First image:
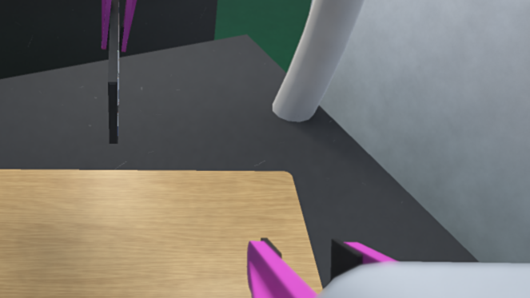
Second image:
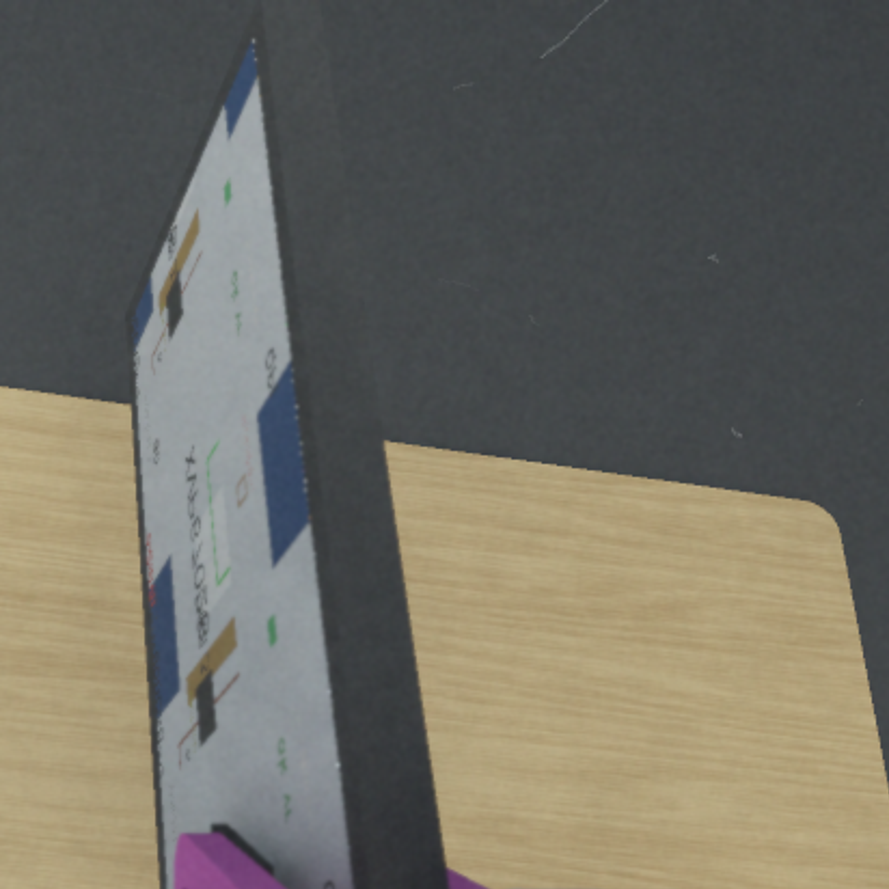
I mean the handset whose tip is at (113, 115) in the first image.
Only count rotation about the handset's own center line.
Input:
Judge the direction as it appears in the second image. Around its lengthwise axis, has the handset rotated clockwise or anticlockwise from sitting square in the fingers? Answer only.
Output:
Clockwise

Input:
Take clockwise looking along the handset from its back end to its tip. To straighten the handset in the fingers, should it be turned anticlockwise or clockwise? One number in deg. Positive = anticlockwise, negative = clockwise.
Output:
7

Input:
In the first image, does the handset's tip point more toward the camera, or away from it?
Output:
Toward

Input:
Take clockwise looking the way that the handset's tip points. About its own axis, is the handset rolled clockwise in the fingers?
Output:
Yes
